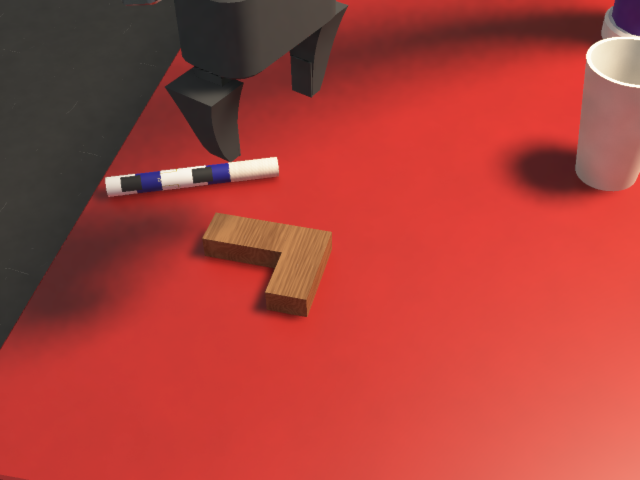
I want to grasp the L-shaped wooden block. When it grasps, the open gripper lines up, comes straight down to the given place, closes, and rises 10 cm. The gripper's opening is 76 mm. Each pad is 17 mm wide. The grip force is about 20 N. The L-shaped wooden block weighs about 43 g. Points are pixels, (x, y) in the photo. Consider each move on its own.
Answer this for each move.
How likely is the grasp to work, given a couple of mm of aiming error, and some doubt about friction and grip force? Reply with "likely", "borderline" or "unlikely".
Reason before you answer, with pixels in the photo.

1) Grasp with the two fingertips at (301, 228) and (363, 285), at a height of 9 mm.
Way in: clear.
The fingers overlap it by 9 mm from their tips.
They meet a corner or a slope.
That's too steep for friction to hold.
Answer: unlikely

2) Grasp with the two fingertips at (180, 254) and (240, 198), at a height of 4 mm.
Way in: clear.
The fingers overlap it by 14 mm from their tips.
They only catch its edge, so the first finger pushes it aside.
Answer: unlikely

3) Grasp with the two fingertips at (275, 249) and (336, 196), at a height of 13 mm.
Way in: a finger hits the L-shaped wooden block at (282, 250).
Answer: unlikely

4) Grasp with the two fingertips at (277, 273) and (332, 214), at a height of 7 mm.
Way in: a finger hits the L-shaped wooden block at (285, 267).
Answer: unlikely

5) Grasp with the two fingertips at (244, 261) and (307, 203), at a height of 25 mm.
Way in: clear.
Between the pads: nothing. They close 7 mm short of it.
Answer: unlikely
